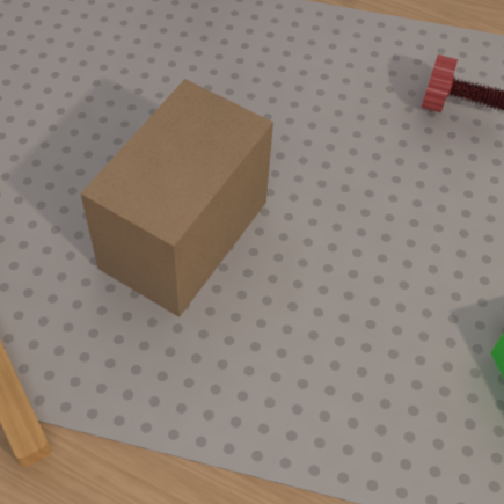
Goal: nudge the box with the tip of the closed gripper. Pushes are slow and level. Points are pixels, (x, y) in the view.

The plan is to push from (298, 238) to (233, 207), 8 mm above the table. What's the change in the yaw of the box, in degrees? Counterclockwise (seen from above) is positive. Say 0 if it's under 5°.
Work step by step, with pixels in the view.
In the view, it goes mostly left.
The center of mass is at (182, 198). Projected to the push's height, it's at (183, 228).
The push's line passes above the center of mass.
Pushing left, above the center of mass, turns it counterclockwise.
Answer: 13
